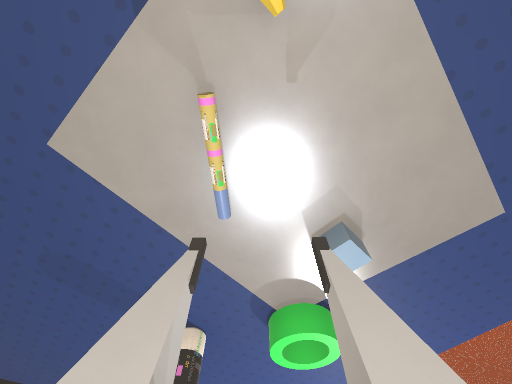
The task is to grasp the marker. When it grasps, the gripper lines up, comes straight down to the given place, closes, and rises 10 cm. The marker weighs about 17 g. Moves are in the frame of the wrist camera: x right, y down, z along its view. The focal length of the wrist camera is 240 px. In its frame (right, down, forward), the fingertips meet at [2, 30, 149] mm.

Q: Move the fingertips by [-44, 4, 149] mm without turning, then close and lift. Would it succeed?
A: No.

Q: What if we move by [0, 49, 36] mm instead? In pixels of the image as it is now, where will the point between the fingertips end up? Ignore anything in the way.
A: [258, 294]

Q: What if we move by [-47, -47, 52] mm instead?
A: [201, 172]
